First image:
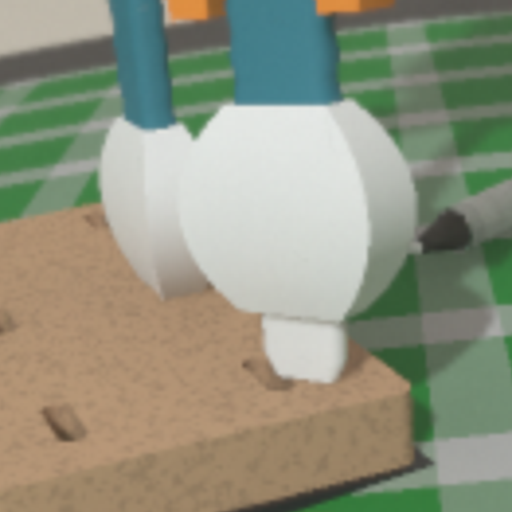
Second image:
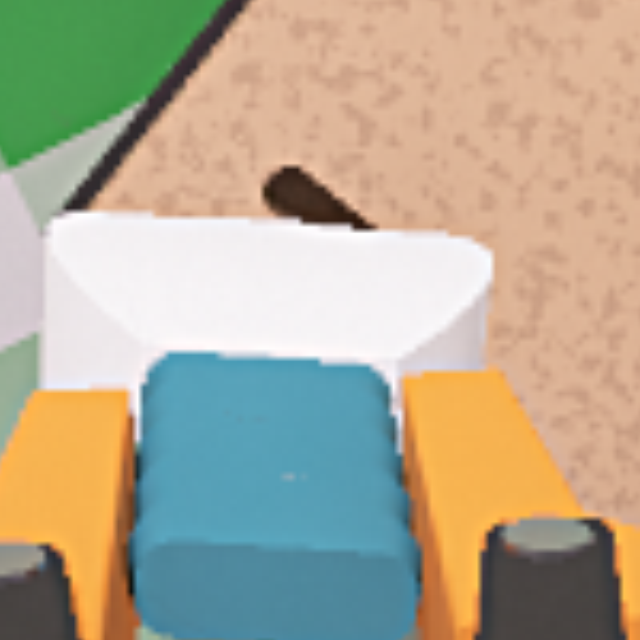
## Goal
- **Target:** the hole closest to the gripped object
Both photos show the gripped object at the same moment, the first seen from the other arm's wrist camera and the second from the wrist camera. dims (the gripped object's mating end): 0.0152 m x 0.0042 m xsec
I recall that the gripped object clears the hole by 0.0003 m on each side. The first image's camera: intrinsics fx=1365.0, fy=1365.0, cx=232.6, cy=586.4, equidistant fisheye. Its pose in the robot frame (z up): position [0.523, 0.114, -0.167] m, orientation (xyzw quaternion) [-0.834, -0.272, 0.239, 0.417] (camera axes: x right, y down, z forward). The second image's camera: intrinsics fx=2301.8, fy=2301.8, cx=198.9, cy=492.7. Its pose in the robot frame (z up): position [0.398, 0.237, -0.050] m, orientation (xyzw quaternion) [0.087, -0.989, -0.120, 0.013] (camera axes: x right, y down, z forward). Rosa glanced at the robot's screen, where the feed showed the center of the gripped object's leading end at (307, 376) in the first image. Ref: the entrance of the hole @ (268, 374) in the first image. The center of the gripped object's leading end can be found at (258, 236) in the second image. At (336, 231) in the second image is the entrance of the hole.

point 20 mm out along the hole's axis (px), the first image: (257, 259)
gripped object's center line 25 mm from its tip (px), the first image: (296, 225)
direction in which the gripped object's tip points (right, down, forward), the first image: [0.08, 0.89, 0.45]
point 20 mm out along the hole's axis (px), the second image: (339, 277)
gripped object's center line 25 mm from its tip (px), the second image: (262, 320)
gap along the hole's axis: 0.4 mm
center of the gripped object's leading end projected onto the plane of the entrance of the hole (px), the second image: (258, 235)
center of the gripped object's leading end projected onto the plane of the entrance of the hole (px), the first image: (307, 378)

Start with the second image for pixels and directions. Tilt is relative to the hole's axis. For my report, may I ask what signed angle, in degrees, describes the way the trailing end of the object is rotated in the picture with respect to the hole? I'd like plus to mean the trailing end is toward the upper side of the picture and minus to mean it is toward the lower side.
-4°

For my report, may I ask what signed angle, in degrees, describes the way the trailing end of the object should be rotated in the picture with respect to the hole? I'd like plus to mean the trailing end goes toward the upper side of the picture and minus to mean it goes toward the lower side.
+4°

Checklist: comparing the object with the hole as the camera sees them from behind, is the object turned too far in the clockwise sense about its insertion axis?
No

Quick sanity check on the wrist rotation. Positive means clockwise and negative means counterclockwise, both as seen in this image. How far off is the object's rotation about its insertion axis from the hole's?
-35°

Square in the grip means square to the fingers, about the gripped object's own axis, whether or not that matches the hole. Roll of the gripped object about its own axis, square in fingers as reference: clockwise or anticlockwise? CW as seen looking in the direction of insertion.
clockwise

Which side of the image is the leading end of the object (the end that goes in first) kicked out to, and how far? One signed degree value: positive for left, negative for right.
2°

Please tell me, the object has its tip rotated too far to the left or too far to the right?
Too far to the left.

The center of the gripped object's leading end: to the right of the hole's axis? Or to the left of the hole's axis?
left

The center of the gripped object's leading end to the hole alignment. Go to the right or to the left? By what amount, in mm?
7.1 mm right

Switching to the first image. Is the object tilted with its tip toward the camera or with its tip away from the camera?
It's tilted 5° with its tip toward the camera.

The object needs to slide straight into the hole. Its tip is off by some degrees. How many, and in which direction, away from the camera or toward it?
5 degrees, toward the camera.
